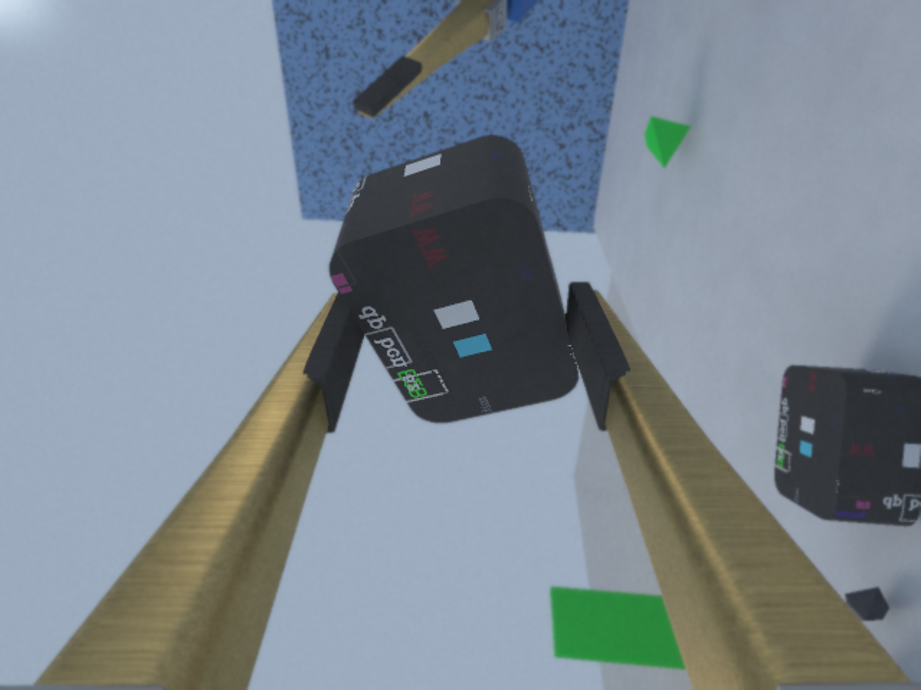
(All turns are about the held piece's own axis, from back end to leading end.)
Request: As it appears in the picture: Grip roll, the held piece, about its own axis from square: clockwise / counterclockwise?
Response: Counterclockwise
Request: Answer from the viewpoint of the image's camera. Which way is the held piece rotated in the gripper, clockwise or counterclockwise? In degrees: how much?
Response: 18.0 degrees counterclockwise
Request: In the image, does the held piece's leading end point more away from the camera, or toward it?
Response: Away
